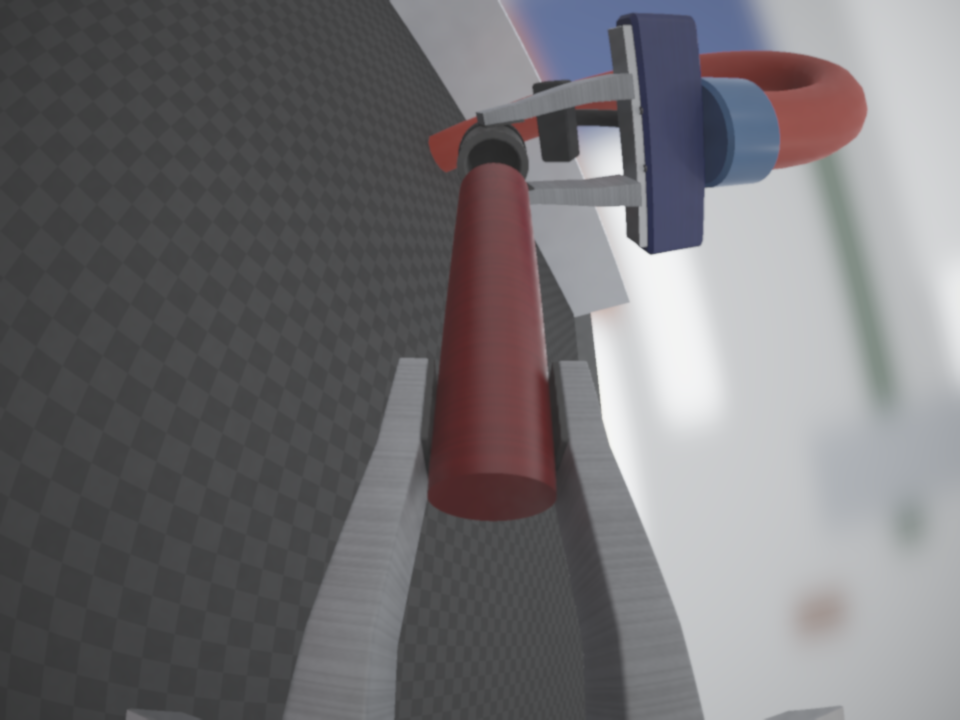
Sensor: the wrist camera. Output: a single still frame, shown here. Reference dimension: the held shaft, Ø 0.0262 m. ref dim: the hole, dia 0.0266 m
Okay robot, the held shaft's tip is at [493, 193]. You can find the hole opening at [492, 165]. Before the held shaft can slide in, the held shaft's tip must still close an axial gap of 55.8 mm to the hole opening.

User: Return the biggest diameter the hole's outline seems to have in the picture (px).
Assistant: 54 px
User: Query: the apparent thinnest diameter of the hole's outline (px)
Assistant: 51 px
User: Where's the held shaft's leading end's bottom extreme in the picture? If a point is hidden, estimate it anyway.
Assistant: [493, 221]
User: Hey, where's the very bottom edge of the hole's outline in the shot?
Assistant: [492, 190]
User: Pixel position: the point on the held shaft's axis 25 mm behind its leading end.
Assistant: [493, 229]
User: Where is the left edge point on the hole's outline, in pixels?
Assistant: [465, 165]
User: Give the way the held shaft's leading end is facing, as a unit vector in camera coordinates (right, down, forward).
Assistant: [0.02, -0.77, 0.64]
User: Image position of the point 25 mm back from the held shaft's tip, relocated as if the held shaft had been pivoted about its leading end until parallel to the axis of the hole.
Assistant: [494, 212]
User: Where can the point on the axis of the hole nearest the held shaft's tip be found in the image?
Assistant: [494, 193]
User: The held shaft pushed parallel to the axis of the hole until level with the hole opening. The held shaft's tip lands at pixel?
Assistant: [492, 165]
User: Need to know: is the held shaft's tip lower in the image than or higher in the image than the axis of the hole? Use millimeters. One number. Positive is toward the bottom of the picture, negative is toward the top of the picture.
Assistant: 0.2
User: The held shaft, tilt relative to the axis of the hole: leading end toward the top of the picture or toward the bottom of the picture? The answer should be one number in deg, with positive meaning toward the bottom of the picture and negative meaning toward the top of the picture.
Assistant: -15
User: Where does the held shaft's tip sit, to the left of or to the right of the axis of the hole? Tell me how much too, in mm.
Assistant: 0.0 mm
